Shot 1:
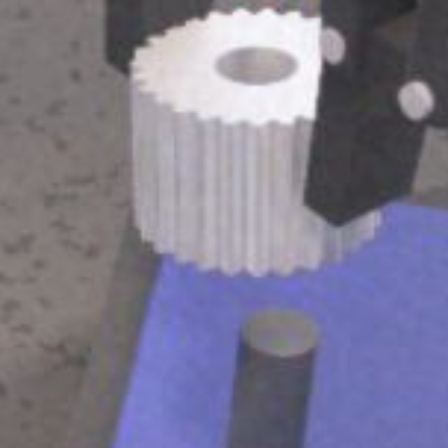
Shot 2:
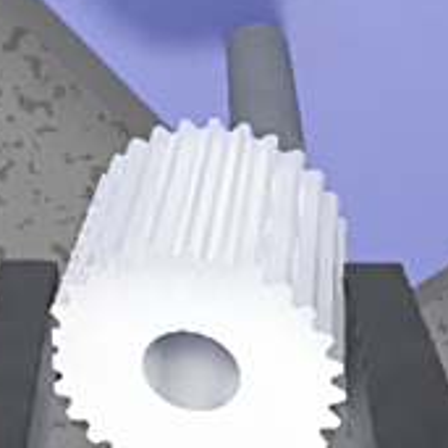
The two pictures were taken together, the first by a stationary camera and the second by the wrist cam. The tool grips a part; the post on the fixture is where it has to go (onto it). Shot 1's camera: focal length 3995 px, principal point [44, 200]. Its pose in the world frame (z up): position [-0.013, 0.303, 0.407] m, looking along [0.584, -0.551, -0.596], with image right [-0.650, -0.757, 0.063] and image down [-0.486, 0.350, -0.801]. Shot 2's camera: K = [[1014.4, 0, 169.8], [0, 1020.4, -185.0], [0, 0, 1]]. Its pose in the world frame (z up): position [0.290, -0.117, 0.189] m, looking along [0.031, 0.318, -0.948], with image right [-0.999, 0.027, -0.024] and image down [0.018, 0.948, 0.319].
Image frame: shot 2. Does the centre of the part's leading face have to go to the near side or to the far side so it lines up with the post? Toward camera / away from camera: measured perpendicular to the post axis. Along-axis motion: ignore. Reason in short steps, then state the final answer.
Shot 2: leading end at [218, 229], post at [269, 161]
Shot 1: leading end at [256, 214], post at [279, 330]
Let g be the gap along the axis, d the offset away from shot 2's camera, and s the offset to the right in shot 2
s ≈ -7.7 mm
In shot 2 it looks 8.0 mm out along the axis: 0.61 g + 0.79 d + 0.03 s = 8.0
In shot 1 it looks 15.5 mm out along the axis: 0.79 g - 0.48 d - 0.39 s = 15.5
Solving: g = 15.1 mm, d = -1.2 mm
Answer: far side
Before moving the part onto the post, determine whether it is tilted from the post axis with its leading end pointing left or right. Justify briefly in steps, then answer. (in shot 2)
Leading end at [218, 229]
20 mm back along its center line: [195, 349]
If it were straight, that would be at [222, 353]
The difference has a component of 26.4 px left
At about 8.76 px/mm, that's 26.4 / 8.76 = 3.0 mm
Its rear end leans asin(3.0 / 20) = 9° that way, so its leading end points right
Answer: right
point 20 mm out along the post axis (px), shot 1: [294, 215]
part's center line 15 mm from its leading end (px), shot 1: [256, 118]
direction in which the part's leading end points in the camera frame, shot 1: [0.02, 0.87, 0.49]
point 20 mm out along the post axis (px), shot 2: [280, 261]
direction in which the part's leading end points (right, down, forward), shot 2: [0.18, -0.30, 0.94]
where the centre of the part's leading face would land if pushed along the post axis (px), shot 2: [216, 156]
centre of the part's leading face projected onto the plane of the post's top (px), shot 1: [245, 300]
